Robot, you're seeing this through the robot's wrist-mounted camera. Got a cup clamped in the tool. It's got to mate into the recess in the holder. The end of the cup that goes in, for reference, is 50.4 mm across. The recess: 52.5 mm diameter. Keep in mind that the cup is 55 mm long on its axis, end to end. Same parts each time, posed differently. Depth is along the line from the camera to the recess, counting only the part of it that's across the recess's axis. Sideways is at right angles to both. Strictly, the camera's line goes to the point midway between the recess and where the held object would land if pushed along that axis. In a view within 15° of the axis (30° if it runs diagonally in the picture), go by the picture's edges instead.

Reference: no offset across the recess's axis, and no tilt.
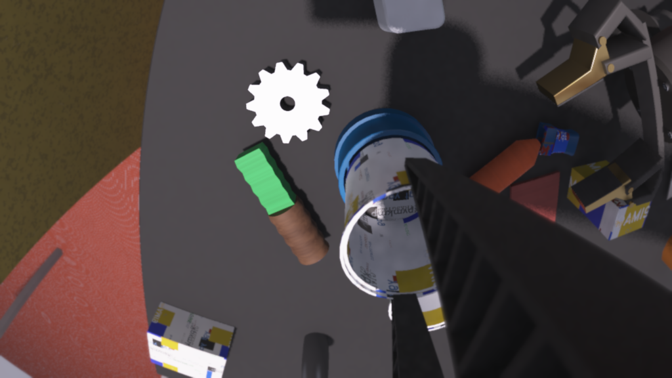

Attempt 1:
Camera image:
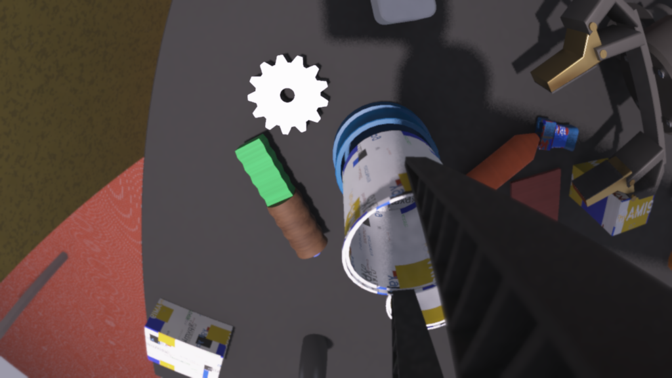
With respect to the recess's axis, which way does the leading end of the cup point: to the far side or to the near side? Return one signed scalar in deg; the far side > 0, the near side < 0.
-9.8

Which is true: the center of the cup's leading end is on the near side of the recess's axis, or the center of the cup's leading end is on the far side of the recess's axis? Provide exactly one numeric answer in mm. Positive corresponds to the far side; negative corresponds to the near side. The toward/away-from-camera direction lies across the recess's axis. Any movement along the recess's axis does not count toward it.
-0.3

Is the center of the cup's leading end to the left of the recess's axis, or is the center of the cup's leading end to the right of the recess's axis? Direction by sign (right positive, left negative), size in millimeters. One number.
0.2

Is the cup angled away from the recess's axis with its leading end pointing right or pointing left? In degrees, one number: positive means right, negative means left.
-0.9
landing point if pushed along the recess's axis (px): (389, 169)

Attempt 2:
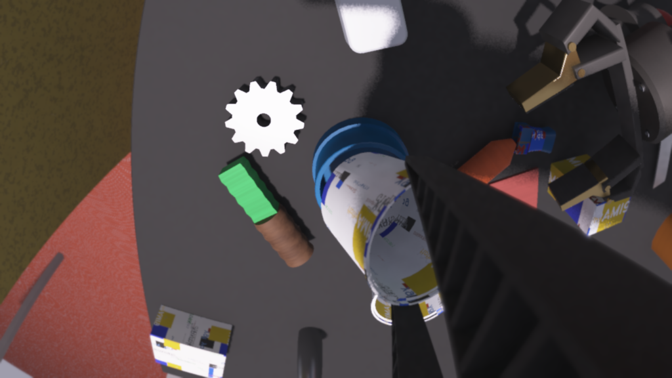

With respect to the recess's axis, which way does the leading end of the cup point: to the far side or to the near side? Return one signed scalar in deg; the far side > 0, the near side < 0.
7.8

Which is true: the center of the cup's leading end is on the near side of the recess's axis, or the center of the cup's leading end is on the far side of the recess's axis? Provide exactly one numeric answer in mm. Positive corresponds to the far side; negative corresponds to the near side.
-2.0

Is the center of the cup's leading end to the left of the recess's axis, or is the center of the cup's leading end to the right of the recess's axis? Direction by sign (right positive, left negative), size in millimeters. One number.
-1.3

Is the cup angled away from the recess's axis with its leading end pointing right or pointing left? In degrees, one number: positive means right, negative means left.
-23.1
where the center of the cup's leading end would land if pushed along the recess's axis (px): (363, 187)

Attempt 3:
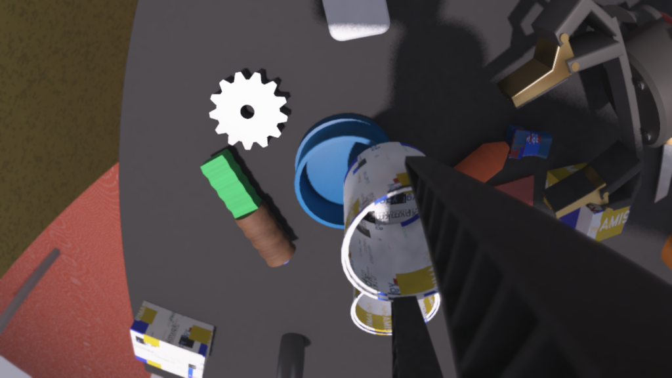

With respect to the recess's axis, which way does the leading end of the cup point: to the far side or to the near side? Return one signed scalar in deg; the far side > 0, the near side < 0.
1.2

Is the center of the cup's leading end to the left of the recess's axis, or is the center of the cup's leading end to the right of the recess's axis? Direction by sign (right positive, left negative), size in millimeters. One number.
22.5

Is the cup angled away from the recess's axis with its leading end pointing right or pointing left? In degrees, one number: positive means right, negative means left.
-2.2
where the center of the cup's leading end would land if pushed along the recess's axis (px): (389, 183)

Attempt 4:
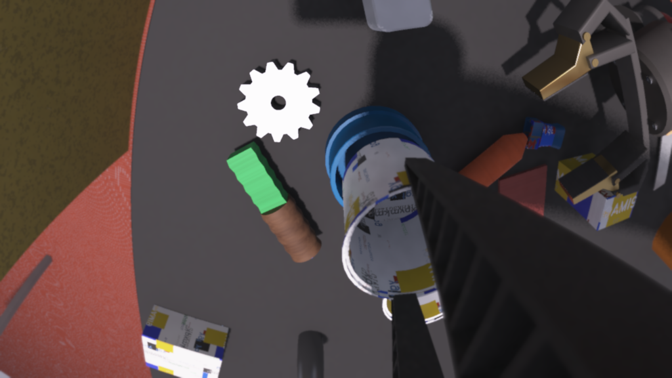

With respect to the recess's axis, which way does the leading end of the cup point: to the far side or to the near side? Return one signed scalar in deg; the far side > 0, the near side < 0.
0.0

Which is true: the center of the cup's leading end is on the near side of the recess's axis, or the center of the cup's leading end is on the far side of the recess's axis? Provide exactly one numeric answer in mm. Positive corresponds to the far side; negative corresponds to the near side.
1.2

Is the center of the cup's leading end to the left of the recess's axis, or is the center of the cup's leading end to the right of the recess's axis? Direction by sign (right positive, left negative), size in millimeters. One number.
2.1

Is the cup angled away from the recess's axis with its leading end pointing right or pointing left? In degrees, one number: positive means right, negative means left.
0.0
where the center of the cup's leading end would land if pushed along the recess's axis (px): (387, 177)

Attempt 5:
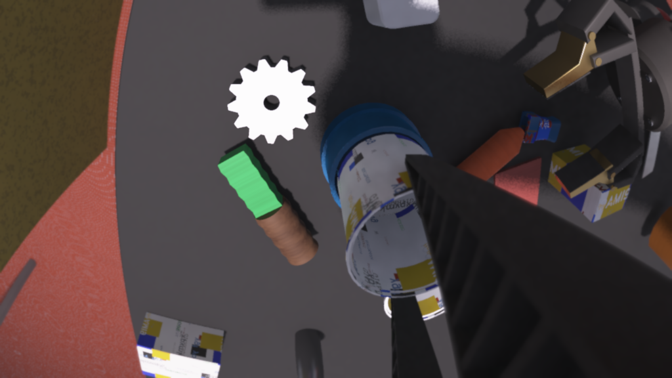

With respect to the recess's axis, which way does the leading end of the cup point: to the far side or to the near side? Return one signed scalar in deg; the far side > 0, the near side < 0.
0.0

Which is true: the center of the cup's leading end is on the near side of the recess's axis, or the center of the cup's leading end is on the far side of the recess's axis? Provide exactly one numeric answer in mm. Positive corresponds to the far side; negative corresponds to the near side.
-0.1

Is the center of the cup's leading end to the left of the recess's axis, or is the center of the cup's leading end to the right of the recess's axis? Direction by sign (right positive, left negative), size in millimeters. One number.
0.3

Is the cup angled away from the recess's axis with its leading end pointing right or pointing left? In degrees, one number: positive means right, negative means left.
0.0
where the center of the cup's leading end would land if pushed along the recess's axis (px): (384, 177)

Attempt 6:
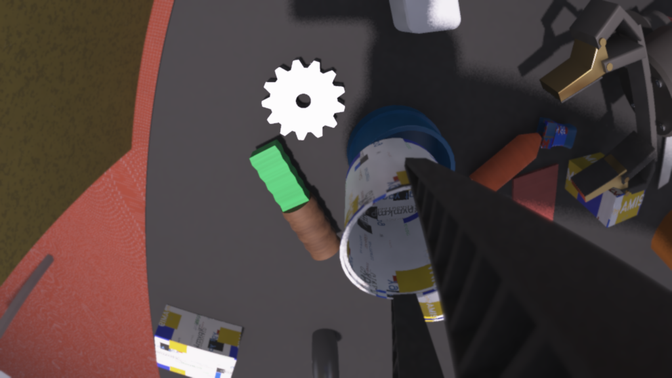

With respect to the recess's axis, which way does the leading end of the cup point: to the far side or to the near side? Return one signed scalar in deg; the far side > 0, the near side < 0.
1.5

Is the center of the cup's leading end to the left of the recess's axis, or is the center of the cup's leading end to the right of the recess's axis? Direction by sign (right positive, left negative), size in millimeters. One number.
-9.0

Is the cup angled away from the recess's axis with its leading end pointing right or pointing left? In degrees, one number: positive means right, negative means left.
2.3
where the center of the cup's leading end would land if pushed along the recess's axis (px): (390, 176)

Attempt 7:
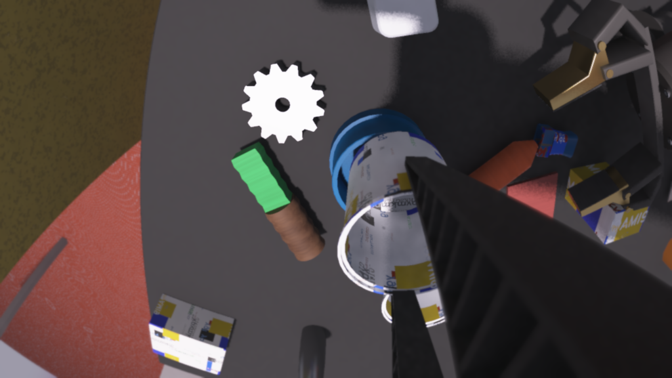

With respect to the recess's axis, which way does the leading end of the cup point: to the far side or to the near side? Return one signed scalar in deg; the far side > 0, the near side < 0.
-2.8

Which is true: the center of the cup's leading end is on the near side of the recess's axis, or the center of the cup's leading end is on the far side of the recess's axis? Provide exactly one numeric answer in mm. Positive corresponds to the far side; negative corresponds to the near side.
-4.2

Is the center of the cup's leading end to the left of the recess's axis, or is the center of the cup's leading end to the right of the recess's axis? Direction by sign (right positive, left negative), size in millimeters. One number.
7.1

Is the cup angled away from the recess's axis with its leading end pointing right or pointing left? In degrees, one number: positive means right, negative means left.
2.8
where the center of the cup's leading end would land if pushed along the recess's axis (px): (396, 172)
